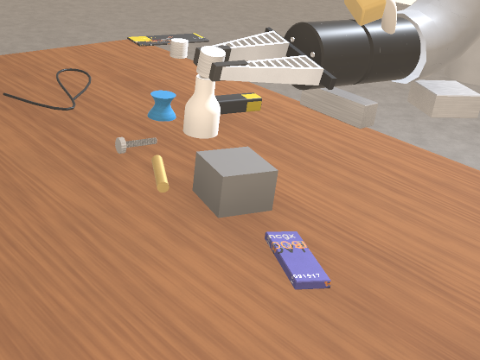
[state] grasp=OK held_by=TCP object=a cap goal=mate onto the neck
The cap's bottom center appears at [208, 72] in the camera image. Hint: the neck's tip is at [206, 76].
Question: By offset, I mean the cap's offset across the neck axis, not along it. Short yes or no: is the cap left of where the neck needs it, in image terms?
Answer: No

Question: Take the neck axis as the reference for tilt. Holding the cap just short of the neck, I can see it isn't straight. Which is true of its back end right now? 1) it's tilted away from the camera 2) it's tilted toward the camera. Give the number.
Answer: 2

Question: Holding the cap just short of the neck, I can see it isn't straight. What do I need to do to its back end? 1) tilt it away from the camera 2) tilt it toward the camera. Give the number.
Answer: 1

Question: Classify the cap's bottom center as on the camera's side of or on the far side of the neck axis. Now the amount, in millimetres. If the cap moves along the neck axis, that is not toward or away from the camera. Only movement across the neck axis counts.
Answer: Unclear from this view: somewhere between 11.0 mm to the camera's side and 3.0 mm to the far side. I'd look again from closer, or from another side.

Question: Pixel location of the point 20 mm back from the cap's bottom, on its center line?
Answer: [212, 53]

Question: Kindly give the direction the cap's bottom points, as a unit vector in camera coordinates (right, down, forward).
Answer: [-0.13, 0.83, 0.55]

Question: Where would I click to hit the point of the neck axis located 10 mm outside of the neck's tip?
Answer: [207, 66]

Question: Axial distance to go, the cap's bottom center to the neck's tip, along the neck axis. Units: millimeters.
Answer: 4.9 mm

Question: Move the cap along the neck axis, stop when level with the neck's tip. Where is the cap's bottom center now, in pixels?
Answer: [208, 77]
